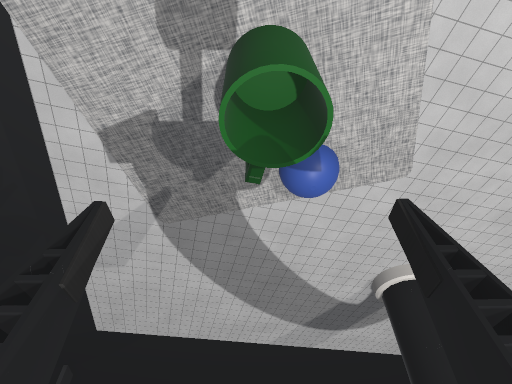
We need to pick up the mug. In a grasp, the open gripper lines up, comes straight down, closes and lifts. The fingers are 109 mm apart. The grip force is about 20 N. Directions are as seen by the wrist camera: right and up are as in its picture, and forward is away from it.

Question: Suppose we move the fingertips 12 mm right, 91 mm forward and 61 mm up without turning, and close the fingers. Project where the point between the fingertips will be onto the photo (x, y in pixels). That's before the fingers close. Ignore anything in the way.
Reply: (270, 113)

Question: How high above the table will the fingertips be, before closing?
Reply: 56 mm

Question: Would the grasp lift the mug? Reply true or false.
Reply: true

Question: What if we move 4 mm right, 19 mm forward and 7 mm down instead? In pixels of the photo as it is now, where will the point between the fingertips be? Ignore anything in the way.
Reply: (261, 223)

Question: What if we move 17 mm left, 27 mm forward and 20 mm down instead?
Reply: (217, 246)

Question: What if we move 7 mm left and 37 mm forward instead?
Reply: (238, 205)

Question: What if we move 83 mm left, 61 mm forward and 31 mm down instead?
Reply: (114, 255)

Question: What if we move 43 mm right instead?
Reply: (361, 209)

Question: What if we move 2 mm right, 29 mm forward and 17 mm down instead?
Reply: (258, 240)

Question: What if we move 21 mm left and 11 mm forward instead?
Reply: (202, 208)

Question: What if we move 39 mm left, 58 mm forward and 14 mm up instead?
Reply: (187, 179)
